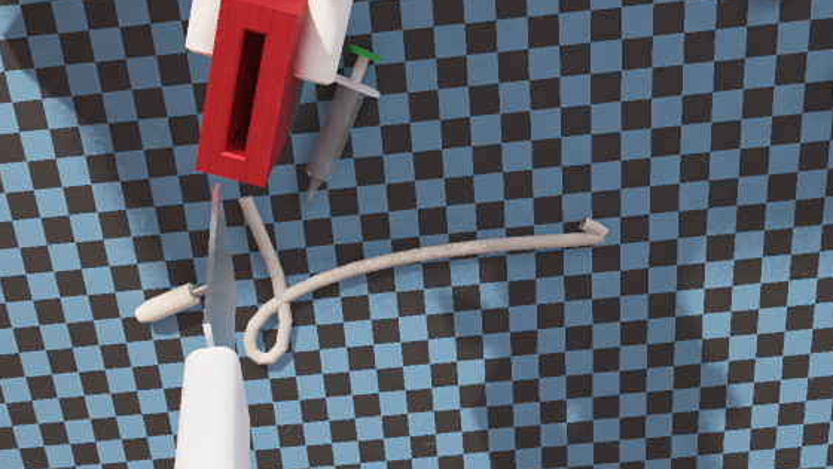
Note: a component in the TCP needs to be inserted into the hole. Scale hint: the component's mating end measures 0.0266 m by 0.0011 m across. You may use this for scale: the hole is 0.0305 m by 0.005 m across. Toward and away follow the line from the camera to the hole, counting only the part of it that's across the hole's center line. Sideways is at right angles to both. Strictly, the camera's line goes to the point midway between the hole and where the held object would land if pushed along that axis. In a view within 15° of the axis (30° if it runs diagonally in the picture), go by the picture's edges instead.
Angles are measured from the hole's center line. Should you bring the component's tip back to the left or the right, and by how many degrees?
The right, 11°

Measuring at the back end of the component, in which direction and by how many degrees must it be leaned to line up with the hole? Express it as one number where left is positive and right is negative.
+11°

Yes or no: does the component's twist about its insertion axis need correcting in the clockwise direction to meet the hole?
Yes

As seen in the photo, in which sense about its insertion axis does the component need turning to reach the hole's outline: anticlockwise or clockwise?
clockwise

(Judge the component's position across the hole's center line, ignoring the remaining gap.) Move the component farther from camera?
No

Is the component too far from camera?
Yes

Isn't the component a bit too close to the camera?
No
